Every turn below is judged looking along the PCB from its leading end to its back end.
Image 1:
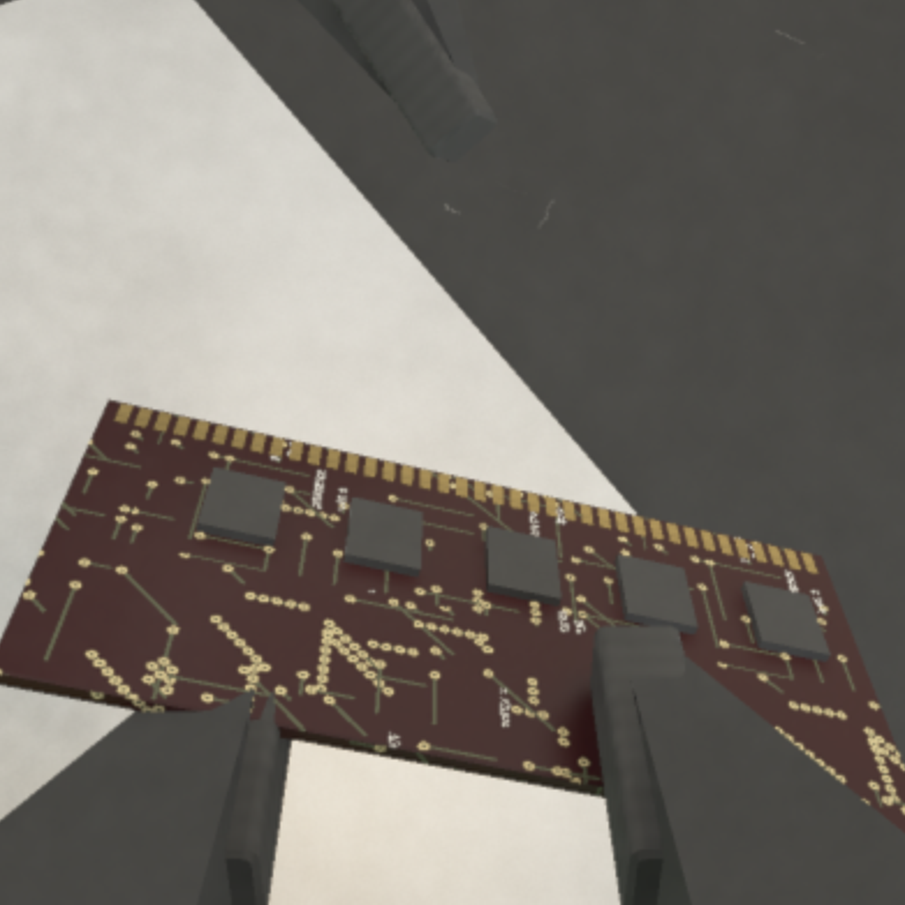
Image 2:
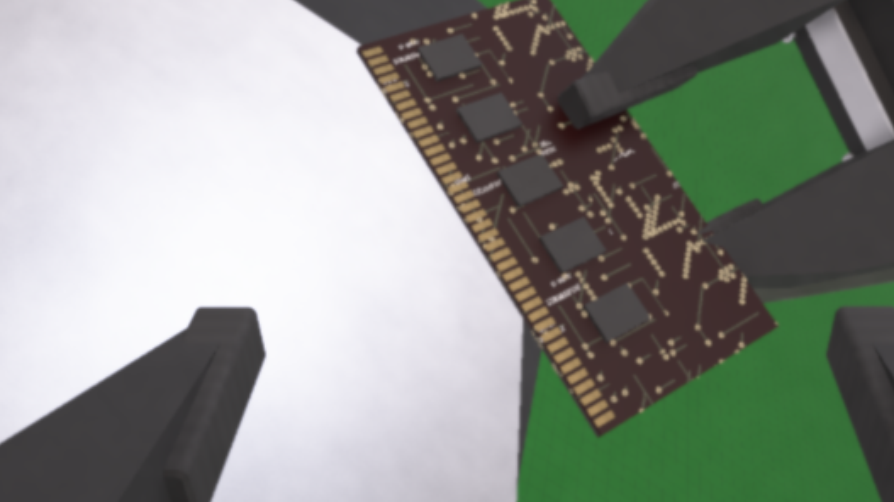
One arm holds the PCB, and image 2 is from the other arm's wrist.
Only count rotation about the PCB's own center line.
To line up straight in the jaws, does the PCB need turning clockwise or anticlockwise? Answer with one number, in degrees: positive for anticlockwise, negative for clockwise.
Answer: -14
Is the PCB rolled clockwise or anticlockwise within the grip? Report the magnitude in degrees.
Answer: 14° anticlockwise
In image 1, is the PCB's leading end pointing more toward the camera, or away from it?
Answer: away
